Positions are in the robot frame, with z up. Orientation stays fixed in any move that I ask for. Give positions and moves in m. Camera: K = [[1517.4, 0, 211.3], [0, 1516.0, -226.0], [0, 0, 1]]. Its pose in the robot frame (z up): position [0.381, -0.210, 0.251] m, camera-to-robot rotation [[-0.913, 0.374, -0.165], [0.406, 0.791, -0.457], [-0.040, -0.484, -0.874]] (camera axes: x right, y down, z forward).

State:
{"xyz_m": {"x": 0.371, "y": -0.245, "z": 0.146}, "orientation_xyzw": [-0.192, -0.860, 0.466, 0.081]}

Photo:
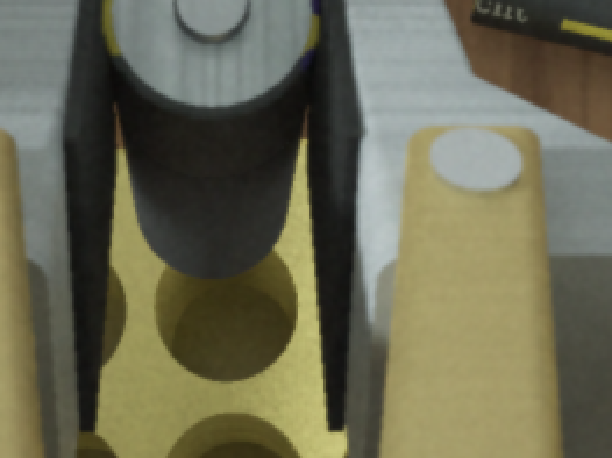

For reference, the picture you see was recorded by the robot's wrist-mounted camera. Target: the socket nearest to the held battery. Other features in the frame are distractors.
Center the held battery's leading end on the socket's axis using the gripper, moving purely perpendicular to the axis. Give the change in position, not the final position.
{"x": 0.001, "y": 0.004, "z": 0.000}
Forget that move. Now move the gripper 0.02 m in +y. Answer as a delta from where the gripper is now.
{"x": 0.000, "y": 0.020, "z": 0.000}
